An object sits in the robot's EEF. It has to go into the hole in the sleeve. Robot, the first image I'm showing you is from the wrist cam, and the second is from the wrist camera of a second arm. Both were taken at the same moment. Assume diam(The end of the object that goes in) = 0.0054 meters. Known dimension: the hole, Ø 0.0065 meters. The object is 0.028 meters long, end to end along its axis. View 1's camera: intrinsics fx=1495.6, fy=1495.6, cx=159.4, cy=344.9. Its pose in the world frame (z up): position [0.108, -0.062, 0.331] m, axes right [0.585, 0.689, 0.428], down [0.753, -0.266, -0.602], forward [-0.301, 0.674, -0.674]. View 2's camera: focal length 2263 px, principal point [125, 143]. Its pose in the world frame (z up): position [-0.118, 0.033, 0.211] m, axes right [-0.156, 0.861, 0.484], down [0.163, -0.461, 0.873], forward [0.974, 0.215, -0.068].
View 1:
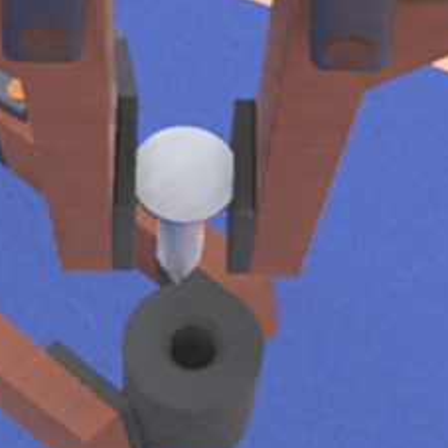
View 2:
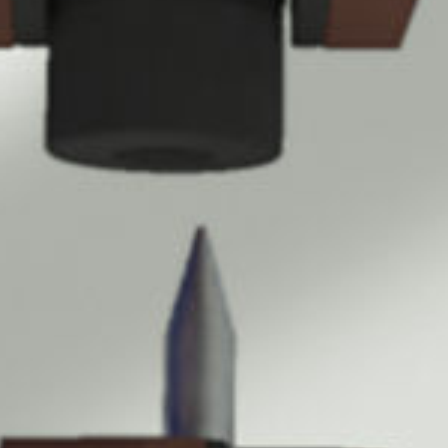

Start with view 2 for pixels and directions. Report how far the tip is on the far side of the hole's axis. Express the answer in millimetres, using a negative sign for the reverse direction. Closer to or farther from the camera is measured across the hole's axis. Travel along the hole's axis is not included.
-6.0
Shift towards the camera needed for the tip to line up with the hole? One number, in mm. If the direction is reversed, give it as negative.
-6.0
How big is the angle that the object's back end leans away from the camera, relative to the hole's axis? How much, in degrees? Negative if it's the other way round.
0
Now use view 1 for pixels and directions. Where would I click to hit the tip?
[177, 280]
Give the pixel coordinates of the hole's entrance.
[193, 344]
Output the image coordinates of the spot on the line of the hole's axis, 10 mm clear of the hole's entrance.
[196, 313]
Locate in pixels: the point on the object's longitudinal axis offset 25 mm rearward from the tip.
[183, 186]
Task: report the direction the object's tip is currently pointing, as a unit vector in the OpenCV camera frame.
[-0.02, 0.39, 0.92]
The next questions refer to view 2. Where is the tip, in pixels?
[201, 226]
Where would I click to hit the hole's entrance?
[163, 156]
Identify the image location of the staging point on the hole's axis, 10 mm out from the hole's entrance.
[160, 285]
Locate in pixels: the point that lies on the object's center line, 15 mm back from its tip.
[198, 430]
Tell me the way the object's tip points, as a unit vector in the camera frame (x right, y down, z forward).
[0.02, -0.99, 0.17]
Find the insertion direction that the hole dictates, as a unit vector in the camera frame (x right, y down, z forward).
[0.02, -0.99, 0.17]
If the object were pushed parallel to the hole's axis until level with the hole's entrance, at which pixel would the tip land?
[203, 144]
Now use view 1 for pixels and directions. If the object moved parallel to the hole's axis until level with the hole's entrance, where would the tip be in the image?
[176, 300]
